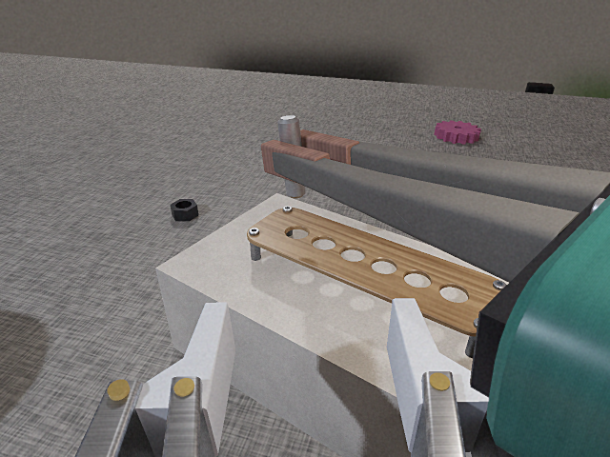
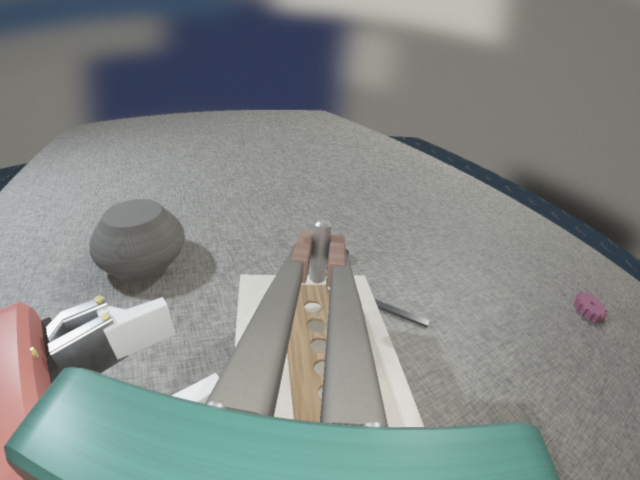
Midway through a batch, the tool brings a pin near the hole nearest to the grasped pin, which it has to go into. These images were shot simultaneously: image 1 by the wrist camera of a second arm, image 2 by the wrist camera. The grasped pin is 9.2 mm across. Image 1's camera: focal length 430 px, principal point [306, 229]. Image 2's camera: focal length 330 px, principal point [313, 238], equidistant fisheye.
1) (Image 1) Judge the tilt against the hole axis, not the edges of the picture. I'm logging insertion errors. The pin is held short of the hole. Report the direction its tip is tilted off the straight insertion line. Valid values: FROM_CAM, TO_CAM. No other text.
TO_CAM
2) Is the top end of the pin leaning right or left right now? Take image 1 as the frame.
Left
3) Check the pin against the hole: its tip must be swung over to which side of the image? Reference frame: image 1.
Left
